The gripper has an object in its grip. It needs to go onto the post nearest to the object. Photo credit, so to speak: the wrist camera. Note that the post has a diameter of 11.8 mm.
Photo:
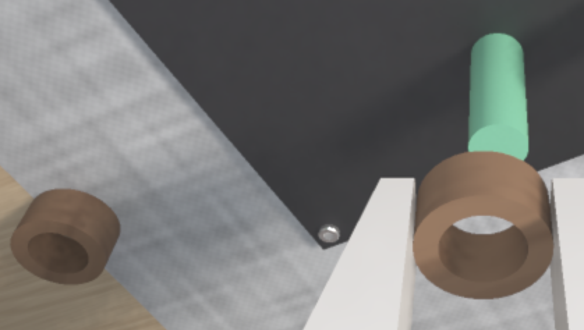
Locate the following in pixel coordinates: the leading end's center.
[483, 202]
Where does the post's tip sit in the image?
[498, 148]
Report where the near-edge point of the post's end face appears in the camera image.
[498, 124]
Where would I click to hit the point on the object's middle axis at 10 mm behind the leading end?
[483, 240]
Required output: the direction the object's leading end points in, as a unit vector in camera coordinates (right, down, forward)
[0.00, -0.58, 0.82]
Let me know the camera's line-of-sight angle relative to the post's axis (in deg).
39 degrees
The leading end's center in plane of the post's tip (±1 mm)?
No
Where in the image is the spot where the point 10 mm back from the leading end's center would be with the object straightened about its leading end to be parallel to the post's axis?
[482, 242]
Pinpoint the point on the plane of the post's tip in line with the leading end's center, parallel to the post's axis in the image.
[483, 138]
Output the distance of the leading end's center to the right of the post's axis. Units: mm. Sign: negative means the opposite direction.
-2.9
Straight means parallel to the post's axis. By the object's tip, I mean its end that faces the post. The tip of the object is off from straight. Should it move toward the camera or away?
toward
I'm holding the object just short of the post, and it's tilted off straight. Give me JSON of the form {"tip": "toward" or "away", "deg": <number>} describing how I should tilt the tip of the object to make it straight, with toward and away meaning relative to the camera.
{"tip": "toward", "deg": 3}
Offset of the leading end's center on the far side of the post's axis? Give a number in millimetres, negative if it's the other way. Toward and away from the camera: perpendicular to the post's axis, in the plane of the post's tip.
-2.5
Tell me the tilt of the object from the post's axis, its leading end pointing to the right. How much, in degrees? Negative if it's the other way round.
0
